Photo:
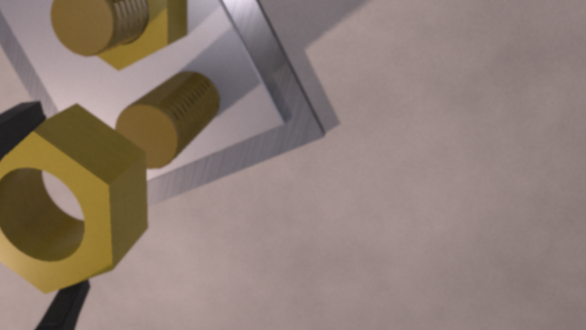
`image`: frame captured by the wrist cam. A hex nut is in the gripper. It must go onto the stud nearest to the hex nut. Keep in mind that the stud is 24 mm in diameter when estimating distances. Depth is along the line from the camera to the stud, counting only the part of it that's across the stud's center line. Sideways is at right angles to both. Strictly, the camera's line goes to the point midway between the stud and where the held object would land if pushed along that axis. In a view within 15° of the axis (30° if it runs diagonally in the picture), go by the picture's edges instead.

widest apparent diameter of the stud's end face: 67 px
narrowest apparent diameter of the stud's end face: 57 px
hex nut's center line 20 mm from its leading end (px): [38, 214]
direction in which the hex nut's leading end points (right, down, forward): [0.27, -0.29, 0.92]
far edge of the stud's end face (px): [124, 154]
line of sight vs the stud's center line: 32°
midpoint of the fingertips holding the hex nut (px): [59, 198]
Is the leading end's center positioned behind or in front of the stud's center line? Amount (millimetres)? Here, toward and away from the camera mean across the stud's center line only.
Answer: behind, 3.2 mm
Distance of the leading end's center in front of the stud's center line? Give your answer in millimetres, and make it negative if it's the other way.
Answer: -3.2
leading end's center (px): [82, 180]
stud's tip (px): [146, 137]
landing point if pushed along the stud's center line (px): [135, 137]
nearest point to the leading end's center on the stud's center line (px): [94, 179]
